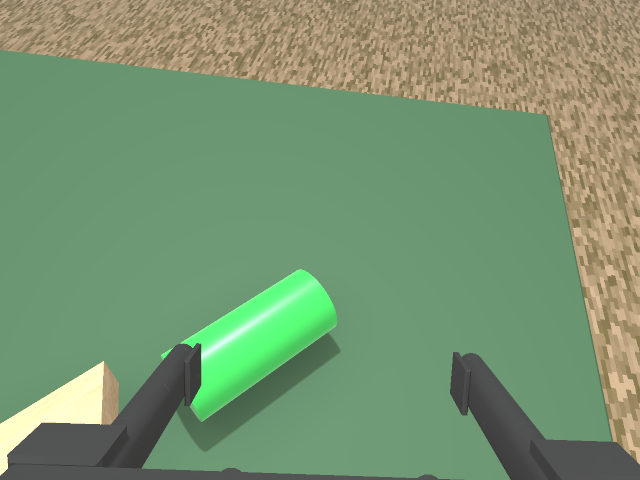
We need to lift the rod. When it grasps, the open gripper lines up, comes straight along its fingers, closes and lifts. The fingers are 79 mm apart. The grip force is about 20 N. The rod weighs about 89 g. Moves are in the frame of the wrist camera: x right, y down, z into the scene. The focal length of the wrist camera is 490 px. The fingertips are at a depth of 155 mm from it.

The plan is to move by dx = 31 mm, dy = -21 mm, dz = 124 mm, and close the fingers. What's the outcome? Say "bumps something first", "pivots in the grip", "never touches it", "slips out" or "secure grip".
bumps something first

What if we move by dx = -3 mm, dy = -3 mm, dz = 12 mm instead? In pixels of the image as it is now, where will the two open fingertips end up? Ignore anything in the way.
[200, 346] and [432, 354]

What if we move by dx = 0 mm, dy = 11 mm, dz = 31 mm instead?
[221, 372] and [429, 379]

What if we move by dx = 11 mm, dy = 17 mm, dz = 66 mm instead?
[261, 365] and [437, 371]
